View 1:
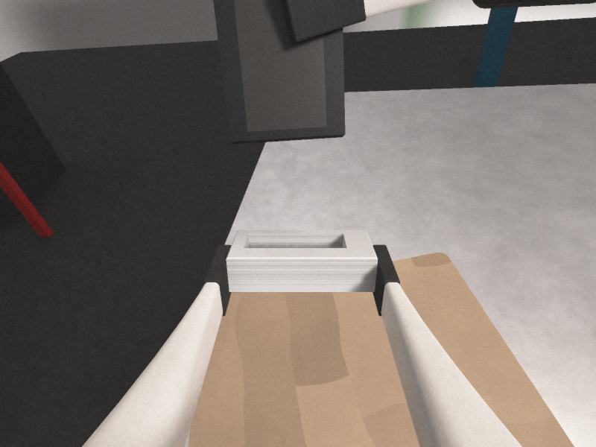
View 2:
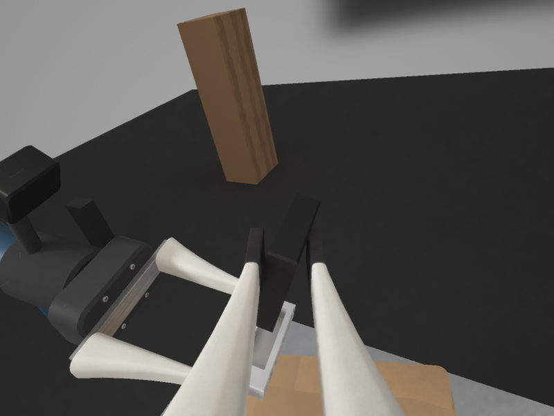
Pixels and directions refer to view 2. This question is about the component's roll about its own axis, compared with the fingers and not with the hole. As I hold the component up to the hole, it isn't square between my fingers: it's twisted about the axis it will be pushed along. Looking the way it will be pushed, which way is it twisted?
Clockwise
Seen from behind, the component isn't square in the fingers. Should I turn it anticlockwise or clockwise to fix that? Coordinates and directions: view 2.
anticlockwise
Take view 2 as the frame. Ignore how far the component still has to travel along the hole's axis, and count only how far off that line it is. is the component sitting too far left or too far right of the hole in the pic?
too far right
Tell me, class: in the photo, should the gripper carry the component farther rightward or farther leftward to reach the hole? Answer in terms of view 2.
It should carry it farther leftward.
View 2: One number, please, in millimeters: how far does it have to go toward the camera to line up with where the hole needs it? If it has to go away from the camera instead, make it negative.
+2 mm
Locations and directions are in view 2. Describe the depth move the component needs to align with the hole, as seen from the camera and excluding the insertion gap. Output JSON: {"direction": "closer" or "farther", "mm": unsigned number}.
{"direction": "closer", "mm": 2}
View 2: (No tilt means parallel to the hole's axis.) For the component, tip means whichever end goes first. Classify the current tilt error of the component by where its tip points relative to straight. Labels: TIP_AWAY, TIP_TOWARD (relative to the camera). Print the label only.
TIP_TOWARD
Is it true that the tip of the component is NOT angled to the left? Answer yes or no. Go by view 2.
no
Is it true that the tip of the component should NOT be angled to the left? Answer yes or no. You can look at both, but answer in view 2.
yes
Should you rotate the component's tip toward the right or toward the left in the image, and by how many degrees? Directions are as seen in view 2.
Toward the right, 7°
